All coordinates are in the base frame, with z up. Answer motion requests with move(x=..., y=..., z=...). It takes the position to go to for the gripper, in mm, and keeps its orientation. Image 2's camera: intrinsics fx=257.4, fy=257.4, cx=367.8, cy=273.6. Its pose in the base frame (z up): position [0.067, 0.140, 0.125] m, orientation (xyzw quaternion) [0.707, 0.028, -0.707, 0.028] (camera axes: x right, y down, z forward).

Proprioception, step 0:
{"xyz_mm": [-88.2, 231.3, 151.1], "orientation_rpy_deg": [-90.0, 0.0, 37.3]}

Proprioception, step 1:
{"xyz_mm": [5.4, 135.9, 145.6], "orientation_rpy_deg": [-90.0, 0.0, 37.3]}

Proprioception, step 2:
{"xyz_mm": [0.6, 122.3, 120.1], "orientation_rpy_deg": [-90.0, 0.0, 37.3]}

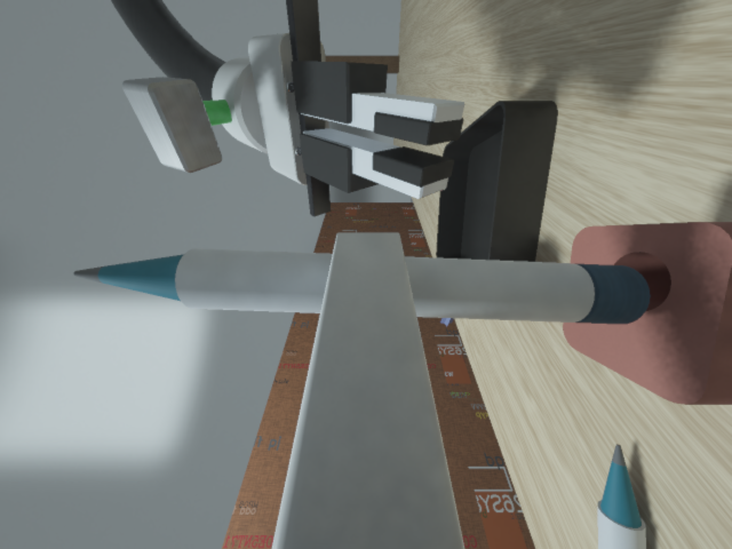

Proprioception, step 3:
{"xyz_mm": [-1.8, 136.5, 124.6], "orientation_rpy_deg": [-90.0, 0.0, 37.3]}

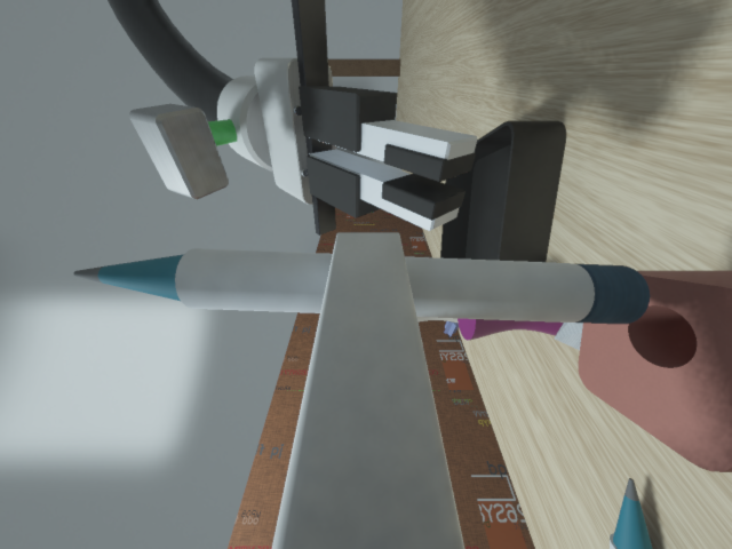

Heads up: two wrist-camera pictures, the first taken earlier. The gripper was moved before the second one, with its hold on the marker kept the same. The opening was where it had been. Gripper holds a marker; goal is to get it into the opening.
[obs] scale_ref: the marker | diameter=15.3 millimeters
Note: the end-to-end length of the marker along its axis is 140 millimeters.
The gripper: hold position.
move(x=-1.8, y=136.5, z=124.6)
